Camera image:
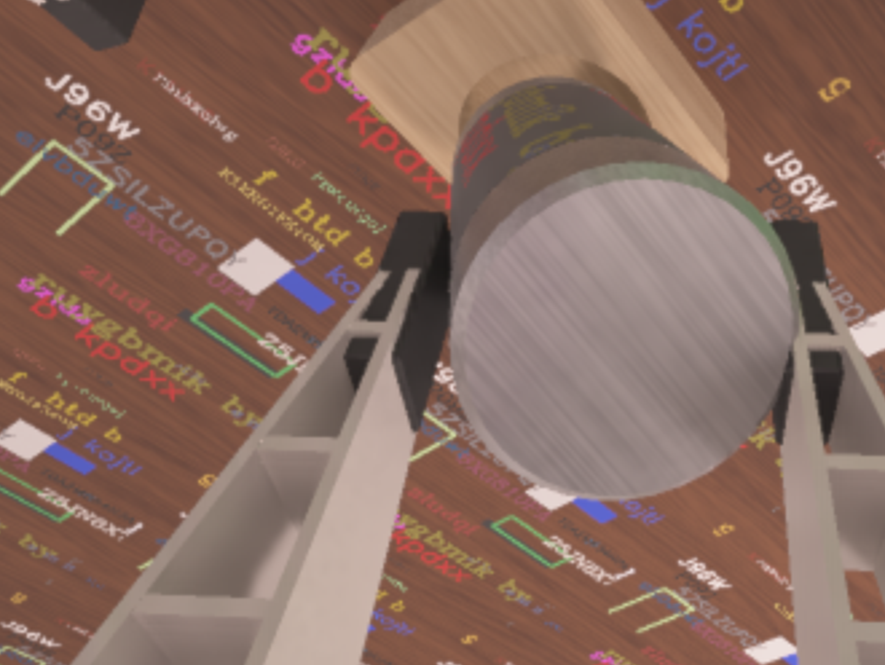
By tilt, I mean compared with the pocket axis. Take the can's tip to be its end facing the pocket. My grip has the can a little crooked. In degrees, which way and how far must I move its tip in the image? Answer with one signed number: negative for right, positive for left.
-9°
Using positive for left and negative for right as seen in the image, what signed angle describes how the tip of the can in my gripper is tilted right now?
9°
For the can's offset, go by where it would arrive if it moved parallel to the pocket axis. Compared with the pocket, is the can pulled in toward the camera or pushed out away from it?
Pushed out
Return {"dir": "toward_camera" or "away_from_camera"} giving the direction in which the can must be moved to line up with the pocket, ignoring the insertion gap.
{"dir": "toward_camera"}
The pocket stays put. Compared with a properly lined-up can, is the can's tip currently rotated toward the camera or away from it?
The tip is rotated 25° away from the camera.
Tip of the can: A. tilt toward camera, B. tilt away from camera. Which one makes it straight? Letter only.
A
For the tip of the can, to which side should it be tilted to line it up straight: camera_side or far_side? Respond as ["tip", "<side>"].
["tip", "camera_side"]
